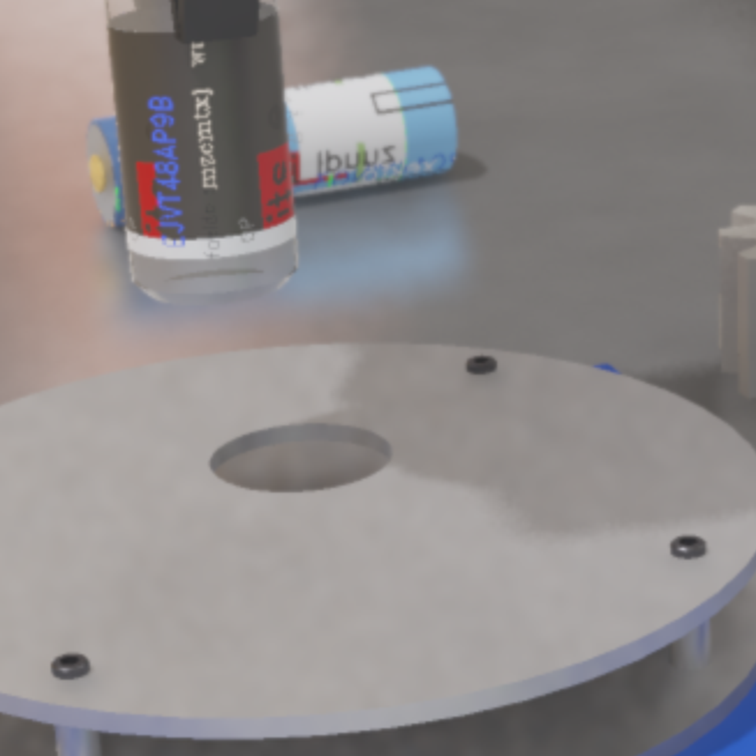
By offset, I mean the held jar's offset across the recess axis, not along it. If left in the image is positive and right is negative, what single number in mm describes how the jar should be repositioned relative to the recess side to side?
-9.1 mm
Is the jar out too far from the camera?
No
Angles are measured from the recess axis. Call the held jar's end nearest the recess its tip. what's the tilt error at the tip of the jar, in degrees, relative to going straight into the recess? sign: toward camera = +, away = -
+4°
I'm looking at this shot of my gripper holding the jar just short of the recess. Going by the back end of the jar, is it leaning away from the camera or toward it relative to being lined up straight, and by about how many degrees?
Away from the camera, 4°
